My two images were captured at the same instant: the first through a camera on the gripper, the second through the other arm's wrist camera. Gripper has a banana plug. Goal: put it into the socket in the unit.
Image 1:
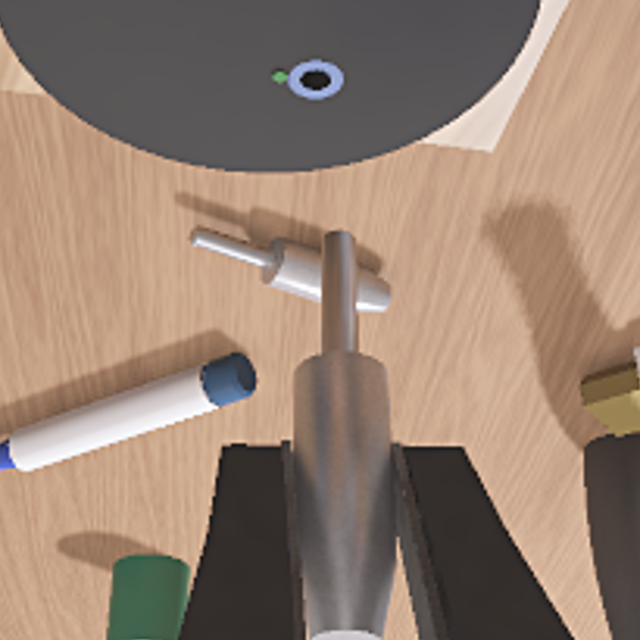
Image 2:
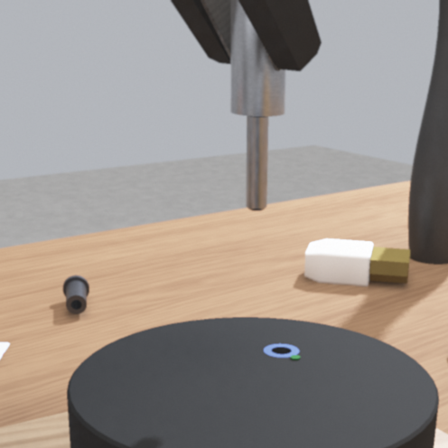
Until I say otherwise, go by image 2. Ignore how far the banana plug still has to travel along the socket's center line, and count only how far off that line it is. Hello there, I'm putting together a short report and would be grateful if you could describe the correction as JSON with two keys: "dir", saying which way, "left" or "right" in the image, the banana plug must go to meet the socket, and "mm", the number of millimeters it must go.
{"dir": "right", "mm": 6}
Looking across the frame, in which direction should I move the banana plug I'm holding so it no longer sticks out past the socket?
To the right.
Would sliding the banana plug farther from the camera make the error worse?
No
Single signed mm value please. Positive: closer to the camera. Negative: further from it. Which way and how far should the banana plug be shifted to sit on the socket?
-3
